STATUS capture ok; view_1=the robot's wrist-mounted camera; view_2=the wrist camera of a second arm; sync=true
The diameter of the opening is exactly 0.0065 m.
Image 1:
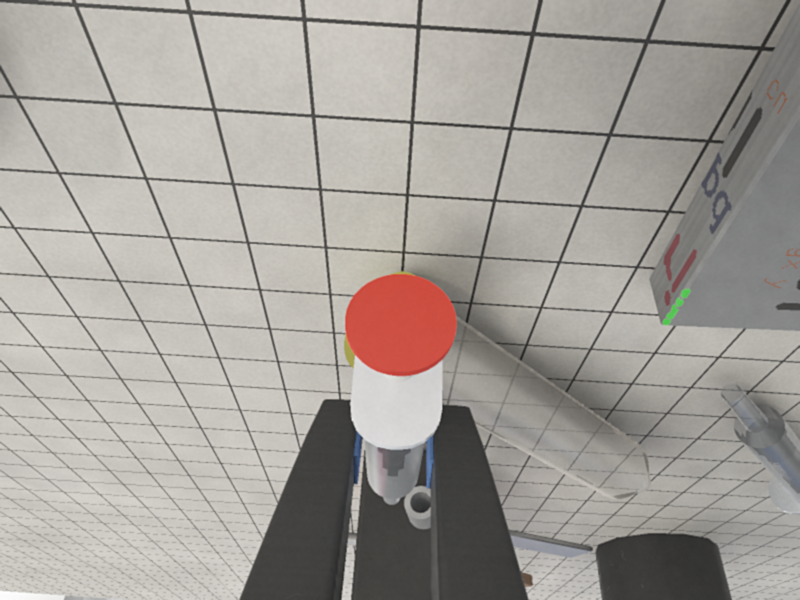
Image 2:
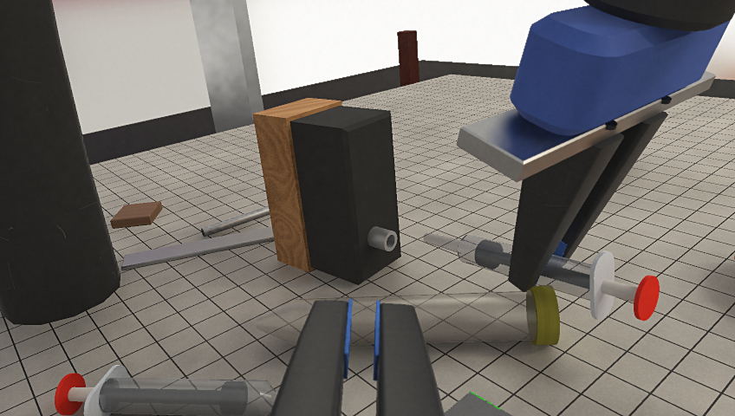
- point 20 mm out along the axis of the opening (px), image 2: [425, 251]
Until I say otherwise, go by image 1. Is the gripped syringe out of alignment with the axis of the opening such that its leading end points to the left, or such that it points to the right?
left
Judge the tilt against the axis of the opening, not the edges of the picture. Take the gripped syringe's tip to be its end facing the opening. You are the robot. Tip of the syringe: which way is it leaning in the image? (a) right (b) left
b
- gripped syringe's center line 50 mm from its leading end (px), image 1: [394, 439]
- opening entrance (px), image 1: [420, 502]
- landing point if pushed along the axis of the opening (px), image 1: [399, 514]
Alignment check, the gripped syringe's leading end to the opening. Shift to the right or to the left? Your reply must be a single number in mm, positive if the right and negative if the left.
7.3
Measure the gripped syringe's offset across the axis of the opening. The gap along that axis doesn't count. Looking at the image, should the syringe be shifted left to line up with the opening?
No
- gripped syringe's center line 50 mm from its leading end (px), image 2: [517, 262]
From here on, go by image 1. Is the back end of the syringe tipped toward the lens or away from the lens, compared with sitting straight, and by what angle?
Toward the lens, 8°
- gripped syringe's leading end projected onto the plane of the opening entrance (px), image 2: [398, 229]
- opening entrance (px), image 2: [390, 241]
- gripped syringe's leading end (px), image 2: [426, 237]
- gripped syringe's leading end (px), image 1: [391, 495]
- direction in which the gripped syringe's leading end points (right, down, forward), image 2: [-0.64, -0.16, 0.76]
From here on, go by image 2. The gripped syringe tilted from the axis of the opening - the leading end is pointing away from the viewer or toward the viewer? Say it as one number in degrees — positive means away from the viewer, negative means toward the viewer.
10
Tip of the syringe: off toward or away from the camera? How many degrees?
Away, 10°
